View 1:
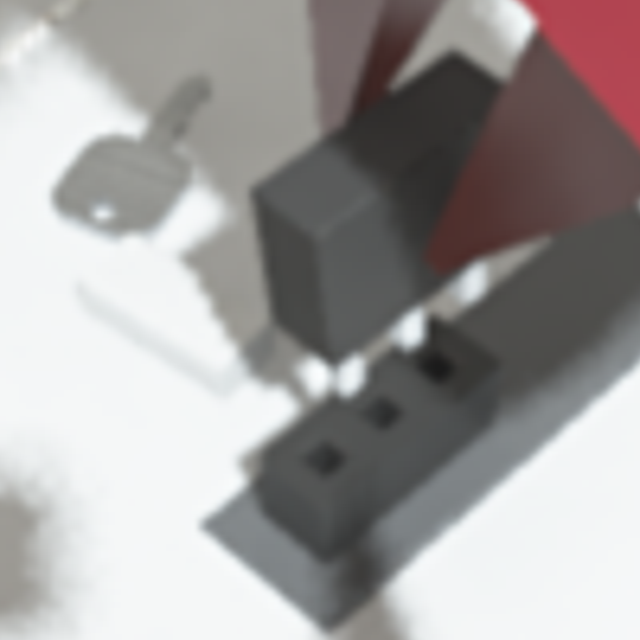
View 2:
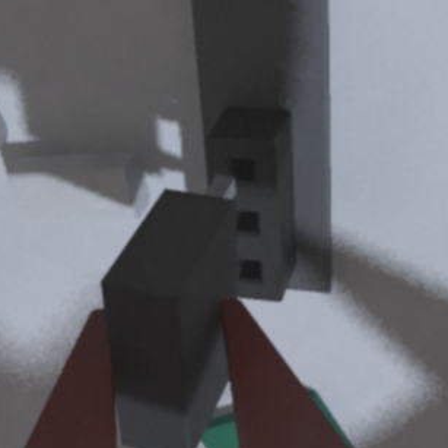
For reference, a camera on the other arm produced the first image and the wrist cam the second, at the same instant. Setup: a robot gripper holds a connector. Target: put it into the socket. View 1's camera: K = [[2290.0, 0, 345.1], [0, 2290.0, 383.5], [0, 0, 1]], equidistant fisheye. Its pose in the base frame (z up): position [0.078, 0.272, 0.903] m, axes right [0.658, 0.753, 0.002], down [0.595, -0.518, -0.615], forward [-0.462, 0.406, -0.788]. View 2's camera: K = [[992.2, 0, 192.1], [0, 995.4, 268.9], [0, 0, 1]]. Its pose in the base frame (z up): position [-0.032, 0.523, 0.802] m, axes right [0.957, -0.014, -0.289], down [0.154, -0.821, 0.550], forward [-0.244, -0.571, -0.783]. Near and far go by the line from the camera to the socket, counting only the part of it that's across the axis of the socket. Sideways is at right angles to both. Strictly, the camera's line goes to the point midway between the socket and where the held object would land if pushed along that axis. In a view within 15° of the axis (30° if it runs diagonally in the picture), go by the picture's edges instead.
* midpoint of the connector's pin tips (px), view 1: (406, 336)
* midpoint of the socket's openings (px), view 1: (381, 408)
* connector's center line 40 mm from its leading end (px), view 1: (387, 144)
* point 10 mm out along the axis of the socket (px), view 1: (382, 367)
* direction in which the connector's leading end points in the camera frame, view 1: [0.08, 0.62, 0.78]
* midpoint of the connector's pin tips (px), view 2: (227, 236)
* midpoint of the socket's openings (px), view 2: (245, 223)
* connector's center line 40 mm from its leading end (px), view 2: (150, 373)
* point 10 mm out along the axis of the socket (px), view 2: (232, 249)
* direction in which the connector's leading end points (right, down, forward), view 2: [0.35, -0.59, 0.73]
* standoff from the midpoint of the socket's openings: 12.9 mm
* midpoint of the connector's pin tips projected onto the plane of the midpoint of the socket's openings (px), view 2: (244, 203)
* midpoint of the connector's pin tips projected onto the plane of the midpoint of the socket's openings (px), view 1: (404, 390)
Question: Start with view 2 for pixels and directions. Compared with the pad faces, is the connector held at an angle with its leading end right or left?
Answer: right
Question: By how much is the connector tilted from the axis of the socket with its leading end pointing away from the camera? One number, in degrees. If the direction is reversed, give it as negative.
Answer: -4
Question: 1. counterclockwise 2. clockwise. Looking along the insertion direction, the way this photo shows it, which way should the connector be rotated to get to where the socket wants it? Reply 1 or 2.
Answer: 1
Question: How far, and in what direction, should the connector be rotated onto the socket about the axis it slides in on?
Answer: 4 degrees counterclockwise
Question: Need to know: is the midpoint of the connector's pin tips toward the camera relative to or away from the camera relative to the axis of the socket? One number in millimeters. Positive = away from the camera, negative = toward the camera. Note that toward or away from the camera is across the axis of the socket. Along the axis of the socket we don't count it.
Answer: -4.4
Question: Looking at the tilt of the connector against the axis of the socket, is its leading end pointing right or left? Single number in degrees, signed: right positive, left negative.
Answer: 2
